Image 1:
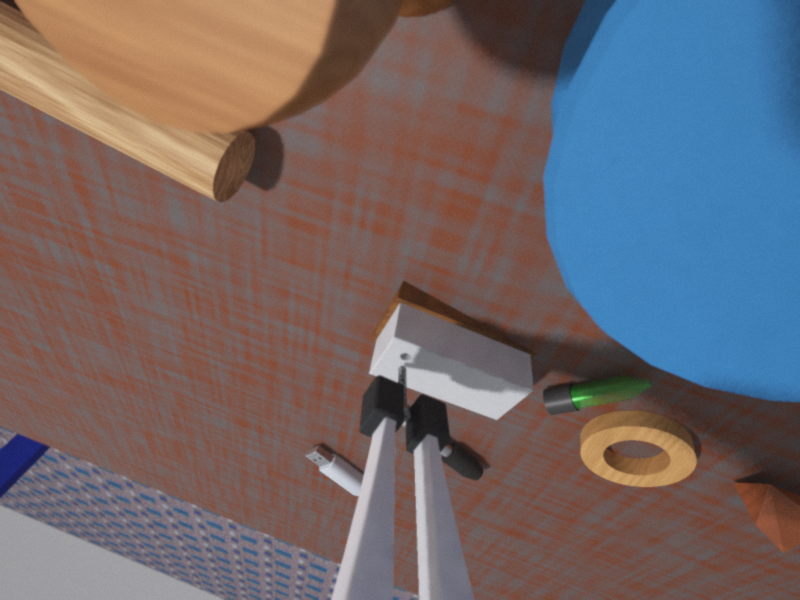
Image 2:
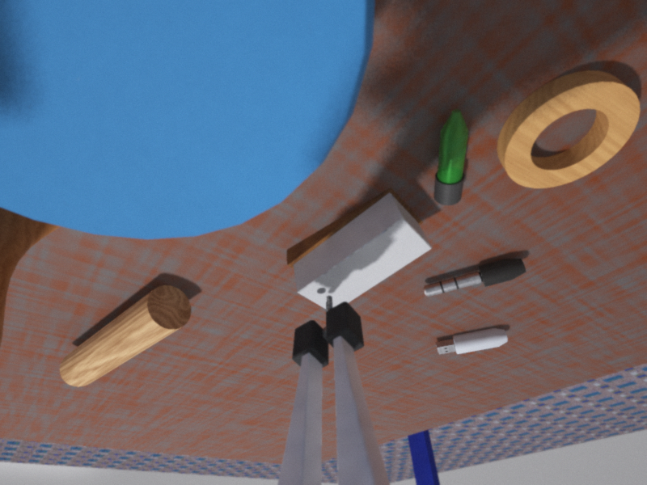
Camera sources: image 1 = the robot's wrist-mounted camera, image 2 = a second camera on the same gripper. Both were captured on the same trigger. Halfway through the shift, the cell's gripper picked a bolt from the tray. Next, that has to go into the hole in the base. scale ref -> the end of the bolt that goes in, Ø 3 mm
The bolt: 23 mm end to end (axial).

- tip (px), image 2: (329, 297)
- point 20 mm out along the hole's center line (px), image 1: (398, 406)
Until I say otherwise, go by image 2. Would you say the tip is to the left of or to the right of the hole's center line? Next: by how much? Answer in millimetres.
2.5 mm right
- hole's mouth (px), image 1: (405, 356)
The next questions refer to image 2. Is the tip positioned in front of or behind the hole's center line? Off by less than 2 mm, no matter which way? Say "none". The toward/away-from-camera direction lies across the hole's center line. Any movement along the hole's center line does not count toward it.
behind
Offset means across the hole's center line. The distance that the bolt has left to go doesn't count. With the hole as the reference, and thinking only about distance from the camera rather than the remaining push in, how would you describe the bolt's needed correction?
Closer to the camera
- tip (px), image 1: (402, 368)
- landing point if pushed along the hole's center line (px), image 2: (328, 293)
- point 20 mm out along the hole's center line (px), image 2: (330, 329)
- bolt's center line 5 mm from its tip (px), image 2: (329, 305)
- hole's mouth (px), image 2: (321, 290)
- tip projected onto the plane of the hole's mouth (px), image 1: (402, 363)
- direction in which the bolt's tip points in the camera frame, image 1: [0.00, -0.50, 0.86]
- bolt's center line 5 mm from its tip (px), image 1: (402, 377)
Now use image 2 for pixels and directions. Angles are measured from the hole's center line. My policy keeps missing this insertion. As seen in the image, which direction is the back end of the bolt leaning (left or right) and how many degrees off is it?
Left, 7.7 degrees
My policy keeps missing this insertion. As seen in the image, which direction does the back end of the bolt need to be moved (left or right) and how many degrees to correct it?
Right, 7.7 degrees
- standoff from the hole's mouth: 2.4 mm
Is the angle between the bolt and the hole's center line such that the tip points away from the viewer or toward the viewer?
away
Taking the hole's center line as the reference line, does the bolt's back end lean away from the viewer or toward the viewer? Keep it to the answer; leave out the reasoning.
toward
